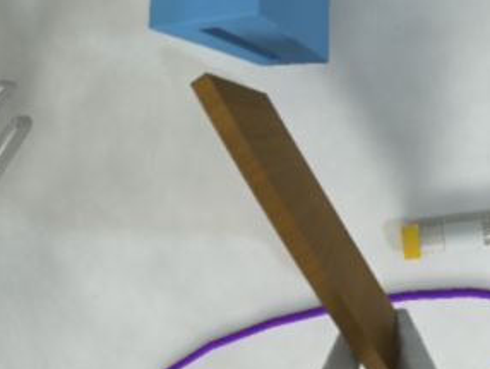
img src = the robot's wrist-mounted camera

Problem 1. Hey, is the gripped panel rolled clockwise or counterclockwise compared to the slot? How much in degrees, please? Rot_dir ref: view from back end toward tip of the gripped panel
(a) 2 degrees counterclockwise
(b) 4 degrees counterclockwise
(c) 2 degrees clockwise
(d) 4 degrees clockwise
d
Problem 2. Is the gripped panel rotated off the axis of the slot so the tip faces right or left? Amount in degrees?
Left, 28 degrees
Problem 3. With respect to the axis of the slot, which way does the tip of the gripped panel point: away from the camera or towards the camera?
Away
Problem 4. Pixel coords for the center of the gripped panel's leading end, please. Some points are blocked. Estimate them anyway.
(235, 89)
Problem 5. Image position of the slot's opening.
(249, 46)
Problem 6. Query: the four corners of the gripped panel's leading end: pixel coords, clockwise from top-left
(189, 83), (206, 71), (266, 93), (254, 100)
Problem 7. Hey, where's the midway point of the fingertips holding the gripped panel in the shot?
(378, 318)
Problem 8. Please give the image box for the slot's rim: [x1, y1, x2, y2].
[197, 27, 284, 59]
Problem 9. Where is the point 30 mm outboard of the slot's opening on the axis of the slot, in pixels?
(249, 154)
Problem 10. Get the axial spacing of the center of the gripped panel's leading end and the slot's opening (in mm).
11.8 mm
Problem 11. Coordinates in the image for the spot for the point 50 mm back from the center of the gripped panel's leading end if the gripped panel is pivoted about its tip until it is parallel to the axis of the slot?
(242, 264)
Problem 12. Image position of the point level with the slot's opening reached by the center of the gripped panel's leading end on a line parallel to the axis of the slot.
(235, 47)
